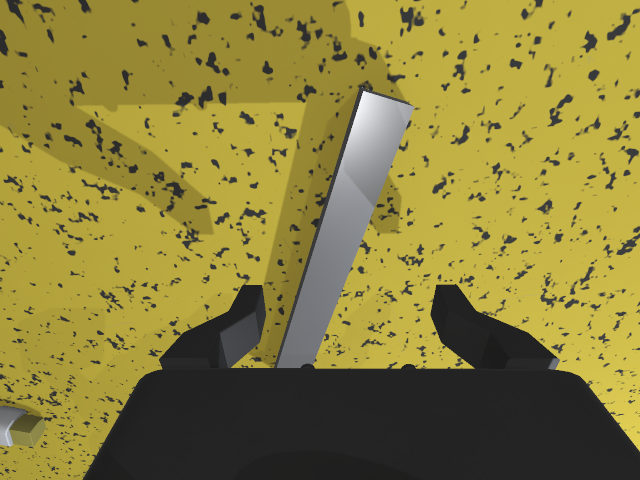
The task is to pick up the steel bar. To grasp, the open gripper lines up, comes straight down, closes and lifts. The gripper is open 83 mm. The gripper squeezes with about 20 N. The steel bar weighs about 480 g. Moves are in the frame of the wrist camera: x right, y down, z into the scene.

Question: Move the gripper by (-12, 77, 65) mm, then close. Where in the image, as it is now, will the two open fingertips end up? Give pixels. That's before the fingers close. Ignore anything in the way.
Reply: (262, 394) and (382, 395)

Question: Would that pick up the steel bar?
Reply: No

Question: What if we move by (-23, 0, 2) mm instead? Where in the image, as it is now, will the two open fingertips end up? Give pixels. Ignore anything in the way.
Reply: (218, 300) and (385, 299)

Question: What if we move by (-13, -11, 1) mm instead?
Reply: (238, 278) and (405, 278)
